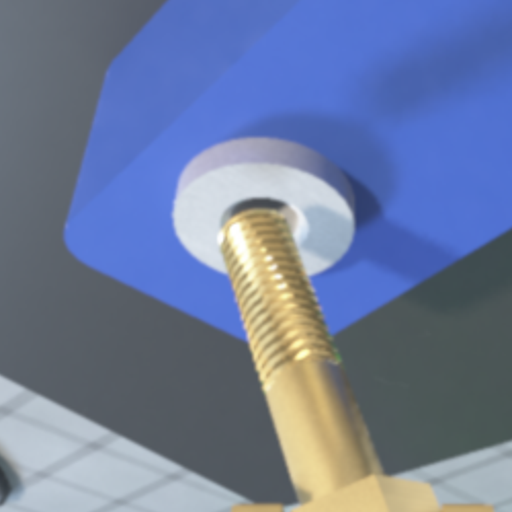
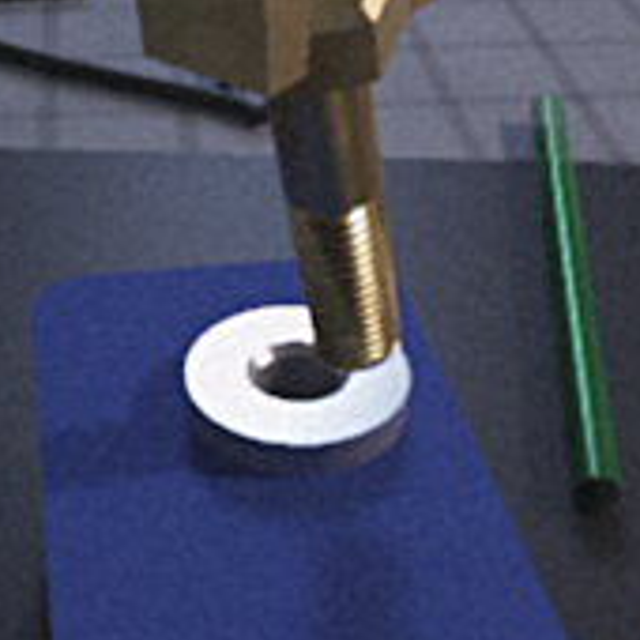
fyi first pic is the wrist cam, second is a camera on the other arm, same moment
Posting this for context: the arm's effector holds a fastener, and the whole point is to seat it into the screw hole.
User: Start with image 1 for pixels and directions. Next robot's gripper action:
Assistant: Tilt the fastener's back end 18 deg left and 4 deg away from the camera, pivoting on its tip. Move the fastener 1 mm right and 7 mm away from the camera. Then guide it straight in.
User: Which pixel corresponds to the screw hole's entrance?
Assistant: (264, 227)
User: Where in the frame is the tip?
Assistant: (253, 232)
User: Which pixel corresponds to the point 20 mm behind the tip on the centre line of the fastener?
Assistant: (293, 349)
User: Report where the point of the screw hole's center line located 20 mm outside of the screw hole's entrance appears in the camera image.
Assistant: (254, 341)
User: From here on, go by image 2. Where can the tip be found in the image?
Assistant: (356, 341)
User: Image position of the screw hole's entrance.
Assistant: (298, 370)
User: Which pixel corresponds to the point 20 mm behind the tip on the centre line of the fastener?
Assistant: (337, 218)
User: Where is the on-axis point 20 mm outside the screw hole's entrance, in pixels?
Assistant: (304, 224)
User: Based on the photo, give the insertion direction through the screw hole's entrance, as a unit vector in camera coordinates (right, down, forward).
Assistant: [-0.02, 0.76, 0.65]
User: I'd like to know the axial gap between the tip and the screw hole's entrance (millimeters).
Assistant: 7
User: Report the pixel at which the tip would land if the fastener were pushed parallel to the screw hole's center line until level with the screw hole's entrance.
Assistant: (352, 393)
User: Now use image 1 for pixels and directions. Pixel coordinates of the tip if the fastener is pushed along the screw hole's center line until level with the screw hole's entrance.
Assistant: (257, 191)
